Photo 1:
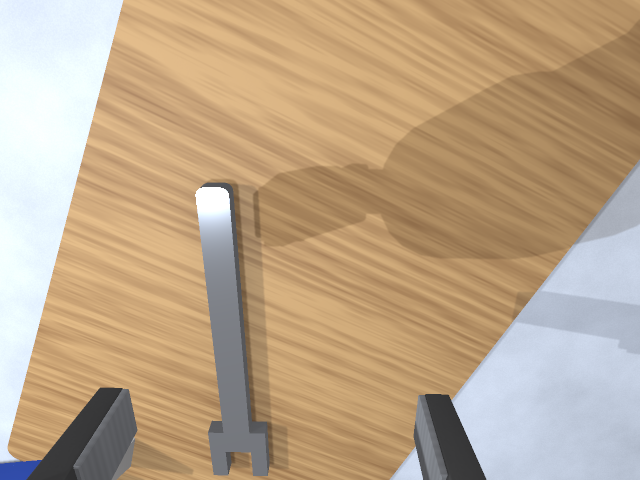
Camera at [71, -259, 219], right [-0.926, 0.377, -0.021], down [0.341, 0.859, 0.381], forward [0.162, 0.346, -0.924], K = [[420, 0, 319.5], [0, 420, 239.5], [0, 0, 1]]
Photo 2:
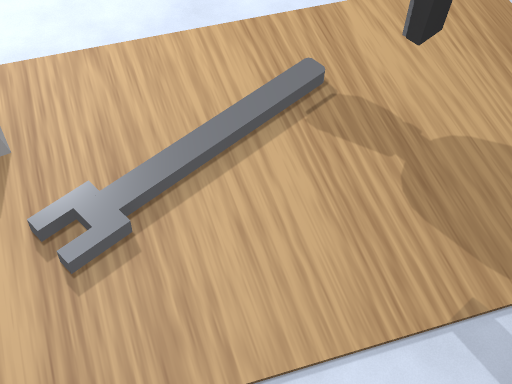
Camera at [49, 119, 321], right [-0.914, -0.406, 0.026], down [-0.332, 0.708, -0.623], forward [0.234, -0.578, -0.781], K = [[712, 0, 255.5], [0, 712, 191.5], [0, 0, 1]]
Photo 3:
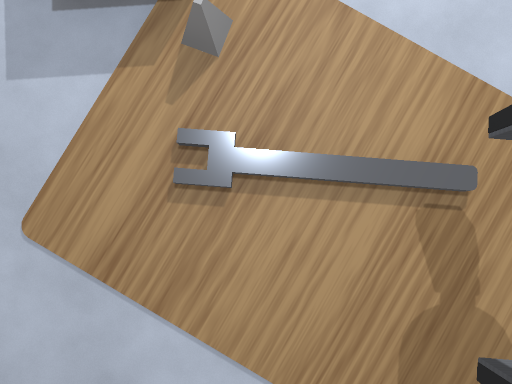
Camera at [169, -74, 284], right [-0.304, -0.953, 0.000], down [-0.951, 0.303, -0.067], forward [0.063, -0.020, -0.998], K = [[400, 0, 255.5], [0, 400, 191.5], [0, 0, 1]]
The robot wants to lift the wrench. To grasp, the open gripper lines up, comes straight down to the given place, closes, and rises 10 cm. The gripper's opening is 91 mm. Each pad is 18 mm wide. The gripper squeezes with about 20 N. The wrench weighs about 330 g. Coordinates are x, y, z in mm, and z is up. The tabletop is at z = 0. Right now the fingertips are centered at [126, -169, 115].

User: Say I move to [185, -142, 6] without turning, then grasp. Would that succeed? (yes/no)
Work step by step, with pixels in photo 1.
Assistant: Open fingertips: [151, 333] and [300, 336]
Their height above the table: 6 mm
Way in: clear.
The fingers overlap it by 4 mm from their tips.
Width at the pads: 17 mm
Once gripped, the pads press on it head-on.
Weight: about 330 g
Center of mass: [231, 361], 21 mm horizontally from the middle of where it's gripped
The pads can hold that.
Answer: yes
